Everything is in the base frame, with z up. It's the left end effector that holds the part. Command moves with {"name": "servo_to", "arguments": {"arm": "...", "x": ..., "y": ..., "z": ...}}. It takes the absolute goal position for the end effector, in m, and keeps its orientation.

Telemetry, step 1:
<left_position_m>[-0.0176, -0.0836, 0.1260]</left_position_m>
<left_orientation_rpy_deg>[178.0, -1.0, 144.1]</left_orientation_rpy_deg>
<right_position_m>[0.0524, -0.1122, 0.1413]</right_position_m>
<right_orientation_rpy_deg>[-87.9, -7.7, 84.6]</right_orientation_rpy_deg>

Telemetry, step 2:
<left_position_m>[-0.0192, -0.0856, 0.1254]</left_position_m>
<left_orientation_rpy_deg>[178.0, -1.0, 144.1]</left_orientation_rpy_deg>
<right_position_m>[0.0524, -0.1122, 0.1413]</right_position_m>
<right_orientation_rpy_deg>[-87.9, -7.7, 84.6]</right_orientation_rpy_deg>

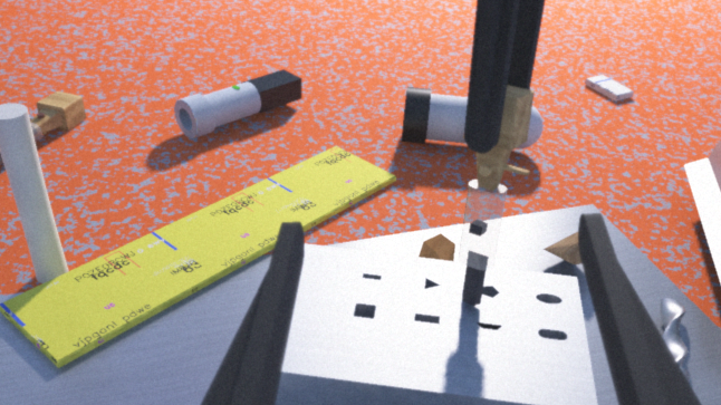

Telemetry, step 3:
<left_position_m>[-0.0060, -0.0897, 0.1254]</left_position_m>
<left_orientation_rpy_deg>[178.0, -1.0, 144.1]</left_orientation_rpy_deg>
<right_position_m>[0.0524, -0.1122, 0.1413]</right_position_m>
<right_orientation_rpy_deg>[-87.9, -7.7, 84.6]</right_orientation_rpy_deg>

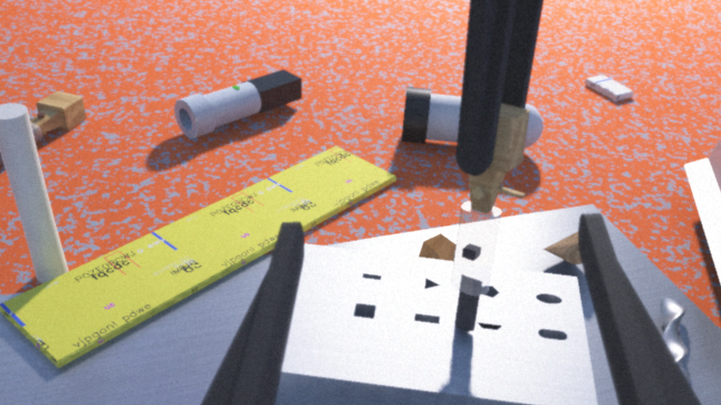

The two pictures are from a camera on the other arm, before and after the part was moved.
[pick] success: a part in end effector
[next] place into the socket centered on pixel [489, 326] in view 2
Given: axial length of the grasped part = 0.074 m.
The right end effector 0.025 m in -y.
{"name": "servo_to", "arguments": {"arm": "right", "x": 0.0524, "y": -0.1372, "z": 0.1413}}
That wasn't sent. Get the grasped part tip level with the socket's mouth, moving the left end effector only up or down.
{"name": "servo_to", "arguments": {"arm": "left", "x": -0.0060, "y": -0.0897, "z": 0.1248}}
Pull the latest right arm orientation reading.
[-87.9, -7.7, 84.6]
